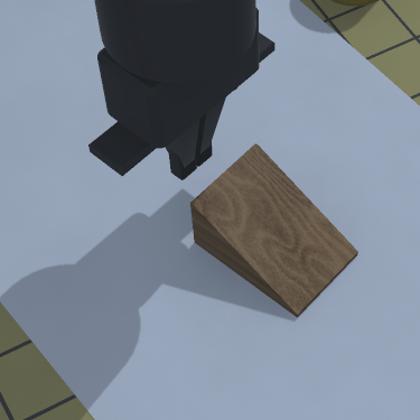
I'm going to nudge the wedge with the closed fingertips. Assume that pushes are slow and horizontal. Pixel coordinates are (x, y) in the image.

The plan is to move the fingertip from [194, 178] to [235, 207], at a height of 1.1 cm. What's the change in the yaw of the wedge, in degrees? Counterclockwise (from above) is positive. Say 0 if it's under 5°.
0
